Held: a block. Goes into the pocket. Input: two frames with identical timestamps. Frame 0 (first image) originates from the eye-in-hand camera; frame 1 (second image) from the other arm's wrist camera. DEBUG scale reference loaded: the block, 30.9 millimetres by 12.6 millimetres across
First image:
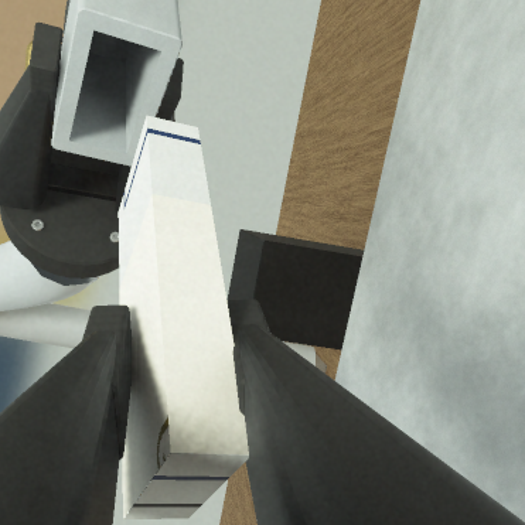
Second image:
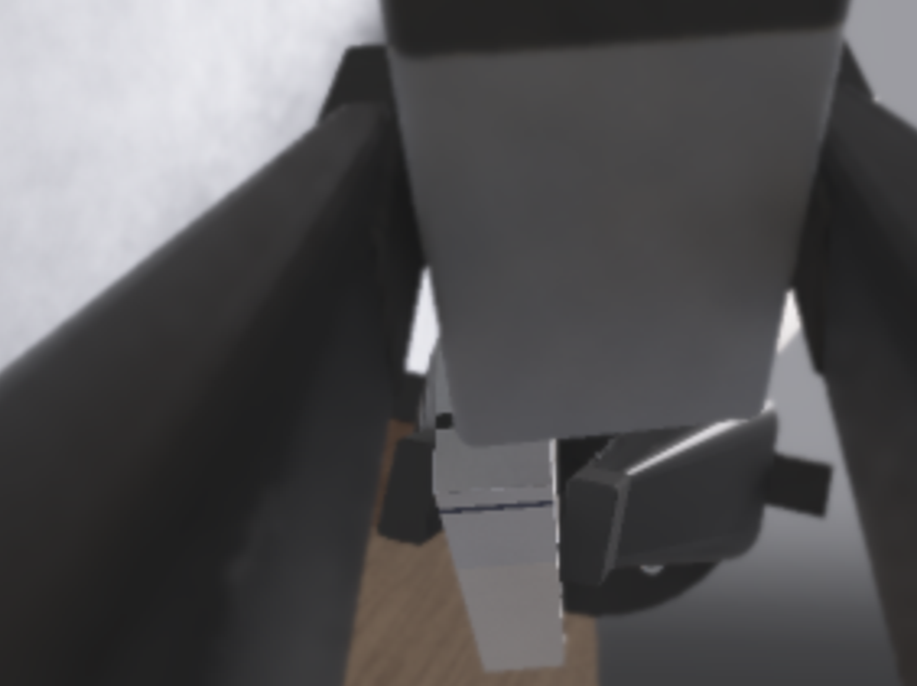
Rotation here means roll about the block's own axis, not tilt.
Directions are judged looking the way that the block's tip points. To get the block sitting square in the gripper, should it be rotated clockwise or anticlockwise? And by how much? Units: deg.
anticlockwise, 18°
